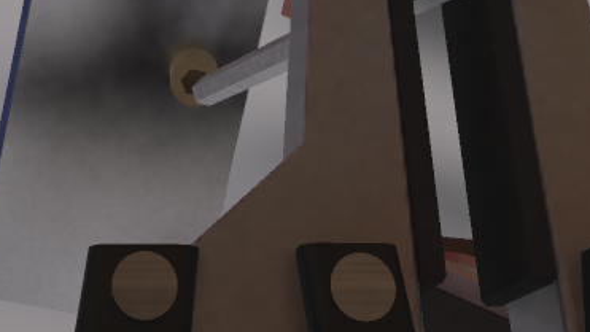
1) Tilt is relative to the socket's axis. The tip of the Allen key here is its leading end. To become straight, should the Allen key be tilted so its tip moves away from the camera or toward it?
It should be tilted so its tip moves toward the camera.
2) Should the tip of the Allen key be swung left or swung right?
It should be swung right.
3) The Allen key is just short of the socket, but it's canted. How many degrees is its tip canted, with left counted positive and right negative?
+22°
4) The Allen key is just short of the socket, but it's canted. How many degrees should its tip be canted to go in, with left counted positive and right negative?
-22°
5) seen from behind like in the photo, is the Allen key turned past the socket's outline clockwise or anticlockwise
clockwise
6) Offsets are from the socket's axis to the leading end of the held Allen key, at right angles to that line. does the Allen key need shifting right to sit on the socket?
no
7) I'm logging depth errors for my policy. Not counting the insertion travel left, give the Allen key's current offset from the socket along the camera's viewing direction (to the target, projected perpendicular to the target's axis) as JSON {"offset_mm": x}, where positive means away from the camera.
{"offset_mm": -1}
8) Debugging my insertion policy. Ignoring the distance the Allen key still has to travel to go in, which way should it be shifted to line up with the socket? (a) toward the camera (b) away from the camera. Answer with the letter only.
b
